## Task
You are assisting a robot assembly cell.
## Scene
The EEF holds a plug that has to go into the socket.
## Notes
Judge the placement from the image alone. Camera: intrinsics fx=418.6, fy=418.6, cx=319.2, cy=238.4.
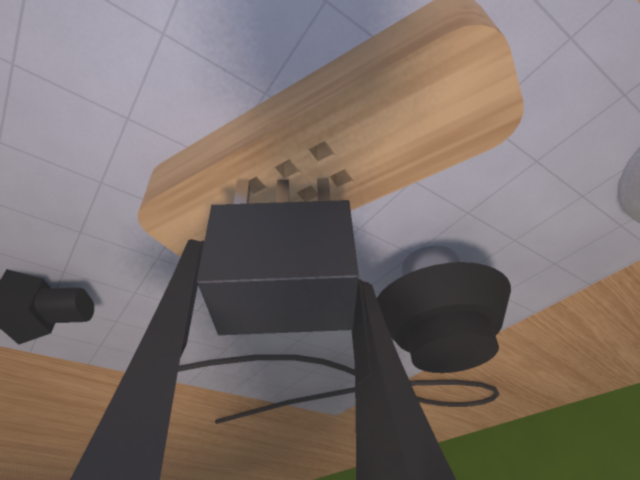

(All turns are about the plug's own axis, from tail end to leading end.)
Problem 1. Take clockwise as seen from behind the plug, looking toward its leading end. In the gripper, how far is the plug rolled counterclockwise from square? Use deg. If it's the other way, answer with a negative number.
+25
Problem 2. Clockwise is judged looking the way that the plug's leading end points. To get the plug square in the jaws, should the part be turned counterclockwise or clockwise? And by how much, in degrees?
25° clockwise
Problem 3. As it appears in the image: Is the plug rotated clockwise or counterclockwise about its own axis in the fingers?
counterclockwise
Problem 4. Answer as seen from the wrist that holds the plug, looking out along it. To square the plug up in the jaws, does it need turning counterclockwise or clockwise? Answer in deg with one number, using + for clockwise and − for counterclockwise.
+25
